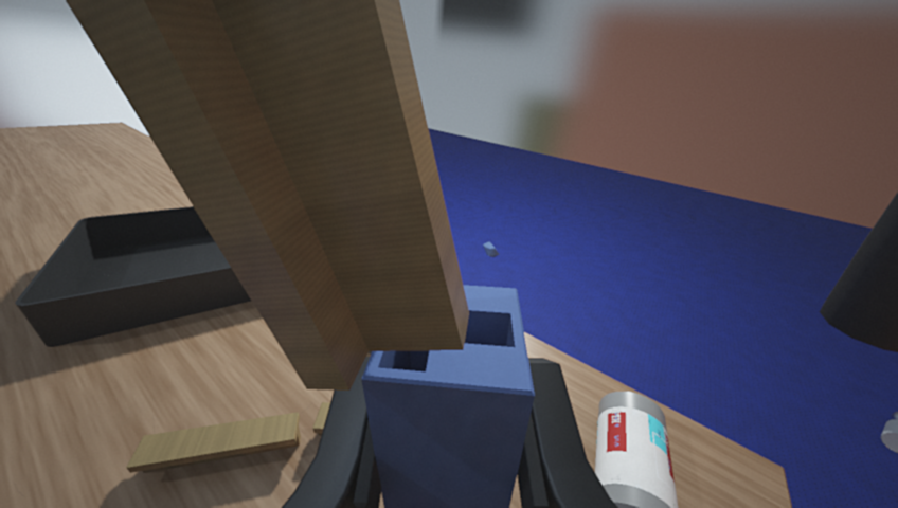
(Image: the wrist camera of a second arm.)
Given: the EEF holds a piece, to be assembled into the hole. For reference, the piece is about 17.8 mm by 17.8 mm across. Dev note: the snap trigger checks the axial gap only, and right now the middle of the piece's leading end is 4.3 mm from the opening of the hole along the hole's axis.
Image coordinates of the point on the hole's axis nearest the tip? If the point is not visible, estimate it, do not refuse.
[452, 303]

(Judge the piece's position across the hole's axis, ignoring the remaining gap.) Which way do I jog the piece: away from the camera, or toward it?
away

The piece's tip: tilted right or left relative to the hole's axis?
right

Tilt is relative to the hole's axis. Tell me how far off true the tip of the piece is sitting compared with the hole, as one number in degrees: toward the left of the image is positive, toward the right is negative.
-12°

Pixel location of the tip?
[401, 334]

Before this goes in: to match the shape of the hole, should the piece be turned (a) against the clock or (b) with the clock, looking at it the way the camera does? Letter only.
a

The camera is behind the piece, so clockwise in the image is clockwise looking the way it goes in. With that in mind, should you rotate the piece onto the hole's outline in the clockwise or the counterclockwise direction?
Rotate it in the counterclockwise direction.

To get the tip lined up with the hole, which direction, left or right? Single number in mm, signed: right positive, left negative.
7

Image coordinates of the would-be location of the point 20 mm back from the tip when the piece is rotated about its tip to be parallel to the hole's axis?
[389, 189]

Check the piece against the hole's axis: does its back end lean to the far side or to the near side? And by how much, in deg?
1° to the far side

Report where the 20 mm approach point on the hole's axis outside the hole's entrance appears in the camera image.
[455, 205]

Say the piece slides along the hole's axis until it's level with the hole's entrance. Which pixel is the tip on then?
[403, 357]

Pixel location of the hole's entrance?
[452, 324]

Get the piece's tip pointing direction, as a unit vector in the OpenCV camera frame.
[0.21, 0.86, 0.46]
